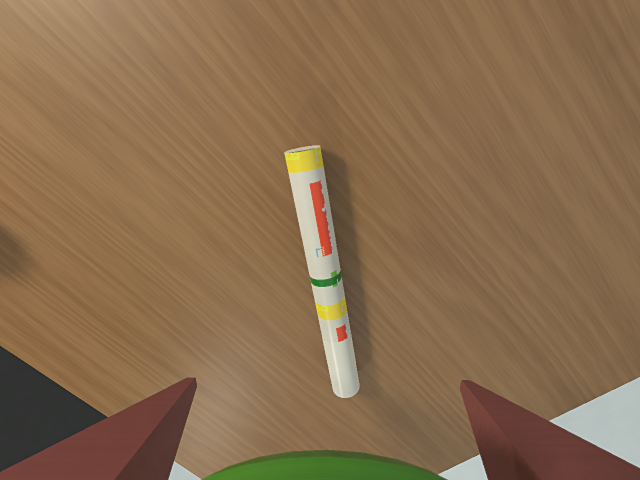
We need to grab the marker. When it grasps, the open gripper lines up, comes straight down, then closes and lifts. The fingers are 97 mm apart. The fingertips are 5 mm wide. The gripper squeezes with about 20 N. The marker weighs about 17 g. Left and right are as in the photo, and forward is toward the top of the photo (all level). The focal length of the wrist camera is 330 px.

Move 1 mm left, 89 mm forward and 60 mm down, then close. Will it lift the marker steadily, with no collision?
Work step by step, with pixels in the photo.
Open fingertips: (215, 117) and (440, 115)
Their height above the table: 5 mm
Way in: clear.
Between the pads: nothing. They close 10 mm to the side of it.
Answer: No.

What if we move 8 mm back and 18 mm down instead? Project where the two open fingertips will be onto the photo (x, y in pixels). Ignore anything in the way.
(213, 363) and (442, 365)

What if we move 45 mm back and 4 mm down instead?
(214, 454) and (440, 457)

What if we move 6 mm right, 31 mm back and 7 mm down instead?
(227, 424) and (457, 427)

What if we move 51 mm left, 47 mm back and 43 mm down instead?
(145, 383) and (322, 385)
